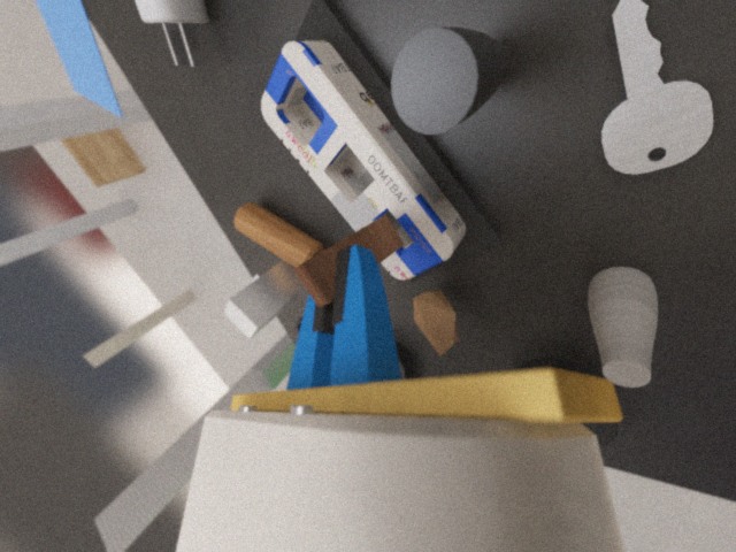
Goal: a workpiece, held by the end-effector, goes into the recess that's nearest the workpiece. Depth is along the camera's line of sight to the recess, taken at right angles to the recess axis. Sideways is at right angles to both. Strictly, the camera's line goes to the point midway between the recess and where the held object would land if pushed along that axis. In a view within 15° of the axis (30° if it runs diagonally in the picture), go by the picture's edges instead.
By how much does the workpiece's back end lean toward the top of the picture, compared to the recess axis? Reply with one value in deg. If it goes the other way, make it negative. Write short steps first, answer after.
Leading end at (391, 231)
50 mm back along its center line: (309, 287)
If it were straight, that would be at (317, 302)
The difference has a component of 16.6 px toward the top of the picture
At about 3.25 px/mm, that's 16.6 / 3.25 = 5.1 mm
Its back end leans asin(5.1 / 50) = 6° that way, so its leading end points toward the bottom of the picture
Answer: 6
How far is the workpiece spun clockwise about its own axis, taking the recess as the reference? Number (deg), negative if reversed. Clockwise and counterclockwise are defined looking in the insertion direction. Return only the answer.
3
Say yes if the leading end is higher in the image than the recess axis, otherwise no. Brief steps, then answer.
Leading end at (391, 231), recess at (394, 232)
Gap along the axis ≈ 0.9 mm
Pushed straight in, it lands at (392, 230)
Its miss has a component of 2.7 px toward the top of the picture
Scale that way ≈ 2.36 px/mm
Offset = 2.7 / 2.36 = 1.1 mm
Answer: yes
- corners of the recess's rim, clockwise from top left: (375, 221), (387, 211), (413, 244), (400, 253)
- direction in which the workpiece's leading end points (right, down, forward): [0.56, -0.44, 0.70]
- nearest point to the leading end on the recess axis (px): (393, 233)
